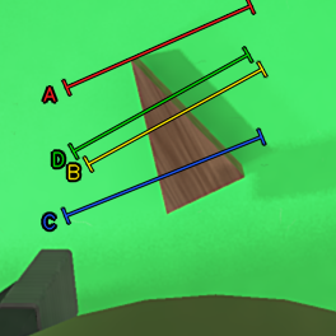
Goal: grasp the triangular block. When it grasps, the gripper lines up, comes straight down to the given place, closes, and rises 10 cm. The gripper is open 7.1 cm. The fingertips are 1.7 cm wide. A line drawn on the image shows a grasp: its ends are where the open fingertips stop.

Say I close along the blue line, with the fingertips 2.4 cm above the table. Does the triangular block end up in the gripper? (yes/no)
no
